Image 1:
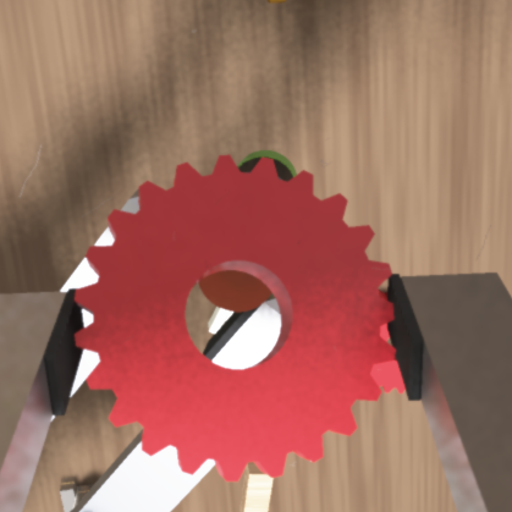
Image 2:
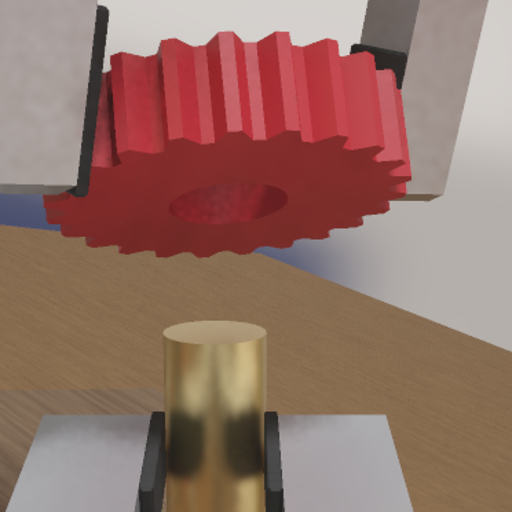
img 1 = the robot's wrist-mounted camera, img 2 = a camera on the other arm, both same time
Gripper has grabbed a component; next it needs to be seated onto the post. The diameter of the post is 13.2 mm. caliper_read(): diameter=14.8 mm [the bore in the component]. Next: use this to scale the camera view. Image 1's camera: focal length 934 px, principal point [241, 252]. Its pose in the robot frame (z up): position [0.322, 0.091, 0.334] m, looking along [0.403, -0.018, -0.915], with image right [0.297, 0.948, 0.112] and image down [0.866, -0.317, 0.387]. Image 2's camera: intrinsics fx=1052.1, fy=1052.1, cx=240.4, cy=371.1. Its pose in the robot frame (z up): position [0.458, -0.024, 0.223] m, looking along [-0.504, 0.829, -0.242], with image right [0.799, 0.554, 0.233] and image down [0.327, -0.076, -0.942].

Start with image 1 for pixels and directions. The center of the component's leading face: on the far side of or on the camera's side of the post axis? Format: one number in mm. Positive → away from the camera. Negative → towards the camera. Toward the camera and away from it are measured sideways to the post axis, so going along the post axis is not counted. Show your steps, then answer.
Image 1: leading end at [231, 319], post at [236, 274]
Image 2: leading end at [228, 204], post at [214, 332]
Let g be the gap along the axis, d the offset away from image 1's camera, and s the offset to the right in image 1
s ≈ 1.2 mm
In image 1 it looks 6.7 mm out along the axis: 0.3 g + 0.95 d - 0.01 s = 6.7
In image 2 it looks 15.6 mm out along the axis: 0.97 g - 0.22 d + 0.08 s = 15.6
Solving: g = 16.4 mm, d = 1.9 mm
Final answer: 1.9

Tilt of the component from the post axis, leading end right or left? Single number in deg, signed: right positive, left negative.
-4

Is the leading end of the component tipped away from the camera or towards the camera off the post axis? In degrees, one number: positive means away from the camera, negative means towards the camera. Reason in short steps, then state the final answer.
Leading end at [231, 319]
10 mm back along its center line: [238, 314]
If it were straight, that would be at [224, 344]
The difference has a component of 29.5 px towards the camera
At about 6.81 px/mm, that's 29.5 / 6.81 = 4.3 mm
Its back end leans asin(4.3 / 10) = 25° that way, so its leading end points away from the camera
Final answer: 25

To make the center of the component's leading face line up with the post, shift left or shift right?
Left

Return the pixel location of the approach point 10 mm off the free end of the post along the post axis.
[230, 292]

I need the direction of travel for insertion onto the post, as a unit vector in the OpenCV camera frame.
[0.09, -0.27, 0.96]

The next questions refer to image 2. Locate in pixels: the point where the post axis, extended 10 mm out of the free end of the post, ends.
[214, 254]

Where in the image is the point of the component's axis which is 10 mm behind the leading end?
[221, 127]

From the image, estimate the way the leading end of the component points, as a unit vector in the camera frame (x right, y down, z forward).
[0.09, 0.98, -0.17]

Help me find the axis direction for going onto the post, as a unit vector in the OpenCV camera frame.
[0.00, 0.96, 0.27]

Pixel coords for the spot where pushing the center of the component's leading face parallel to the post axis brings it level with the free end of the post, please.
[228, 334]

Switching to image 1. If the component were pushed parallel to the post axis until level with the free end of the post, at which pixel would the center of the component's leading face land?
[240, 286]
